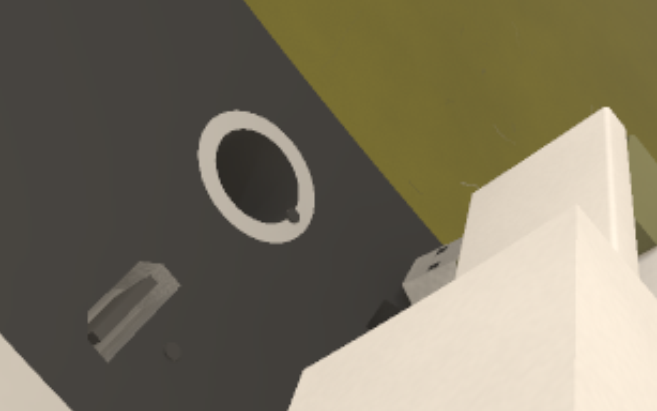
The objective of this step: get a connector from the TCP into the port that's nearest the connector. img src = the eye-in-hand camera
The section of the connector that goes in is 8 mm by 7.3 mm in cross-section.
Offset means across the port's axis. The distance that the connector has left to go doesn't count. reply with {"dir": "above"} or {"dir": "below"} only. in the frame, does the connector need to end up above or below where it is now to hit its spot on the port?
{"dir": "below"}
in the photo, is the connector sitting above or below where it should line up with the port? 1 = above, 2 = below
1
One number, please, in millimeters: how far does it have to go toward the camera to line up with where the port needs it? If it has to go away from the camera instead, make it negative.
+7.3 mm
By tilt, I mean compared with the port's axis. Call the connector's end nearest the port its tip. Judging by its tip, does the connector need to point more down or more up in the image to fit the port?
down
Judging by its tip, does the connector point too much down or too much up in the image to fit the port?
up
